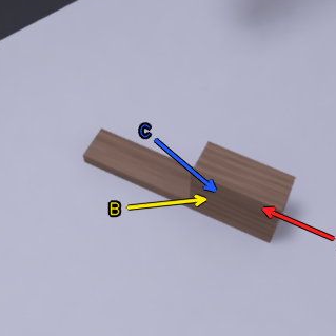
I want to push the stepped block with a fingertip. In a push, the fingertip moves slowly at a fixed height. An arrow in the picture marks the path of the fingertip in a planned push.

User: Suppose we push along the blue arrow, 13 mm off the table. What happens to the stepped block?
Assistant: It slides along with almost no turn.
